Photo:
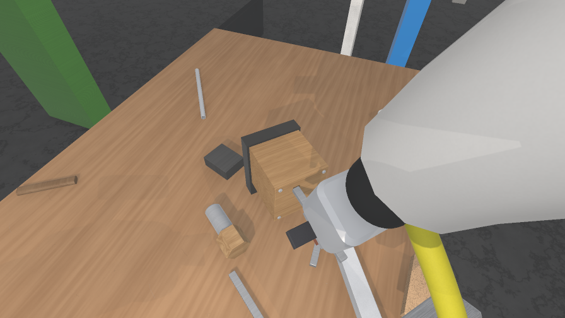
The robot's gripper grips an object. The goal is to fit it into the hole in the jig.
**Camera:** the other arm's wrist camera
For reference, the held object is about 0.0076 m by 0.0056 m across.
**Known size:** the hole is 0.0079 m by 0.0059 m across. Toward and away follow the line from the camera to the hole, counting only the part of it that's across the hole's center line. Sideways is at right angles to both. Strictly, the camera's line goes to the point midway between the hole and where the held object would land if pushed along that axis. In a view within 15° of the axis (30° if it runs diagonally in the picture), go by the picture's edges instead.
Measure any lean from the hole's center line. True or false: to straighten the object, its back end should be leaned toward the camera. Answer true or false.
true
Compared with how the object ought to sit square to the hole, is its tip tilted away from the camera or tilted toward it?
Toward it
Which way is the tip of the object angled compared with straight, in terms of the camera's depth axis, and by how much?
Toward the camera, 5°
